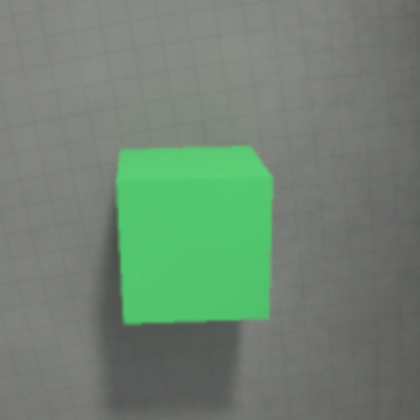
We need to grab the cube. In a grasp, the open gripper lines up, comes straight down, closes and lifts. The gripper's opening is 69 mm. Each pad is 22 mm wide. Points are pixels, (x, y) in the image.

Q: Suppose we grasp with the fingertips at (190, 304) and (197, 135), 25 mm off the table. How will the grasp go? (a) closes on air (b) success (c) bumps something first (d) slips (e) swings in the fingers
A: b
